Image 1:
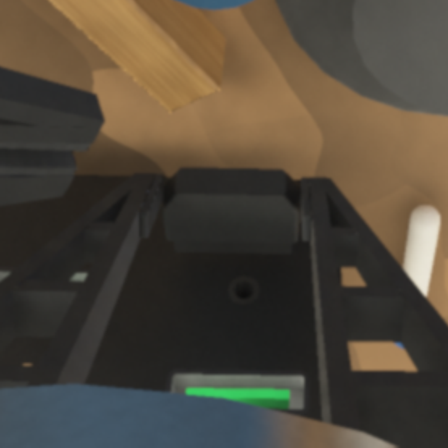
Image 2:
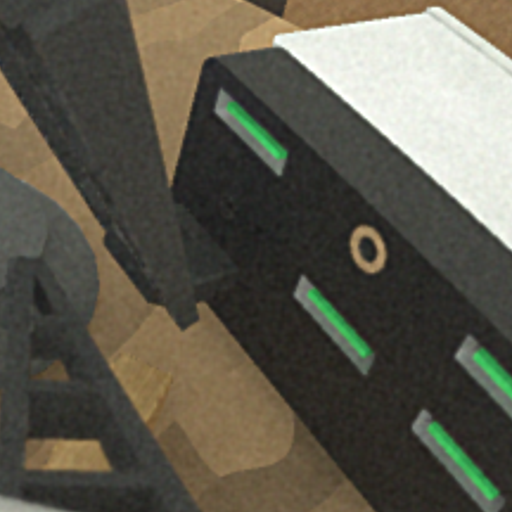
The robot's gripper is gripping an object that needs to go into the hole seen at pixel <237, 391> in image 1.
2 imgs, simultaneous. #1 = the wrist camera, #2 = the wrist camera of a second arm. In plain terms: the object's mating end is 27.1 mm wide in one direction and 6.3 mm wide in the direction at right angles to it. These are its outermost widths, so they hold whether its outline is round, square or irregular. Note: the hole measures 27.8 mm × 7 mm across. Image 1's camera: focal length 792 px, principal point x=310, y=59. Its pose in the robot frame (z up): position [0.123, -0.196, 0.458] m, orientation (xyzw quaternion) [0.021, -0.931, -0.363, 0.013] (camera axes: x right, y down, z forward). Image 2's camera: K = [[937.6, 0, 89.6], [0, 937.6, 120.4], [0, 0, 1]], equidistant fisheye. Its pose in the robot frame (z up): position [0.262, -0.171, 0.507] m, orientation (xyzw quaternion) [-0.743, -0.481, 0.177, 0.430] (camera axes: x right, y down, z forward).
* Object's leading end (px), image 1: x=234, y=241
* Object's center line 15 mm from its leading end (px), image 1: x=232, y=206
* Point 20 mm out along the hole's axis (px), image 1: x=236, y=344
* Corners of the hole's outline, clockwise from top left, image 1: x=173, y=374, x=304, y=376, x=304, y=409, x=169, y=407
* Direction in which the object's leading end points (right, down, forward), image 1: [-0.04, 0.69, 0.72]
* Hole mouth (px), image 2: x=249, y=131
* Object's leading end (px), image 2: x=206, y=244
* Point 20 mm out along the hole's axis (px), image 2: x=182, y=146
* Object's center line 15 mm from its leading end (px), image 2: x=159, y=255
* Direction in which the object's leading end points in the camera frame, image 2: [0.85, -0.12, 0.51]
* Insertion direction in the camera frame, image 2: [0.87, -0.17, 0.47]
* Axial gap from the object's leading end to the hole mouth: 5.5 mm
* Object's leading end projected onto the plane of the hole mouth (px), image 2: x=223, y=239
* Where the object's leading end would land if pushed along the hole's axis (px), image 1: x=234, y=255
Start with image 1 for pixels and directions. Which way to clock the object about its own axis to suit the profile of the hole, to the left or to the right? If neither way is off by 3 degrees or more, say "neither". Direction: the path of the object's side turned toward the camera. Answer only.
neither
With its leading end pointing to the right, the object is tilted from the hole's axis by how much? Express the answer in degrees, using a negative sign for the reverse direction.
1
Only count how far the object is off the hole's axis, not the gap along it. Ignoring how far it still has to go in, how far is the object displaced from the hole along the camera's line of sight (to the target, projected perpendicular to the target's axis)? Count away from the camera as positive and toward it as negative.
+33.3 mm
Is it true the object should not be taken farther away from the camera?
Yes
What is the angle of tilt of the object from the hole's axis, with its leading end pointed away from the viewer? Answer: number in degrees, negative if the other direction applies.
4
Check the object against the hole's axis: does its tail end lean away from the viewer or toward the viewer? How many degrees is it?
4 degrees toward
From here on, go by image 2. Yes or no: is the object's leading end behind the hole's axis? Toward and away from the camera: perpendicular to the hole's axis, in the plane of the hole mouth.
Yes
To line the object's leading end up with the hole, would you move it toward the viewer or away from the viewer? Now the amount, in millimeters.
22.4 mm toward
